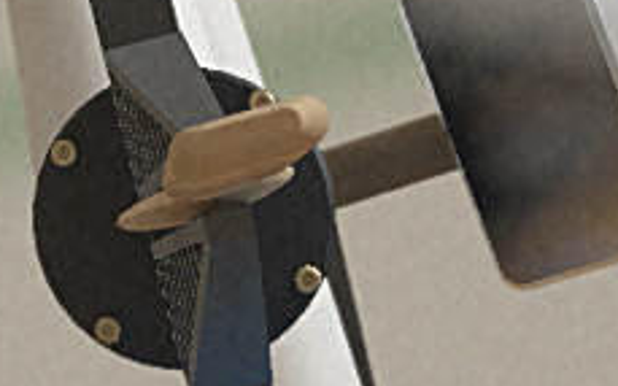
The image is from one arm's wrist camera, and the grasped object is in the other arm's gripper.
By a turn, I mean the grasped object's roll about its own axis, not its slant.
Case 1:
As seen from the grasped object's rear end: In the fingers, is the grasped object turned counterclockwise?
no
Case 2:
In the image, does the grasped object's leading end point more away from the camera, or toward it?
toward
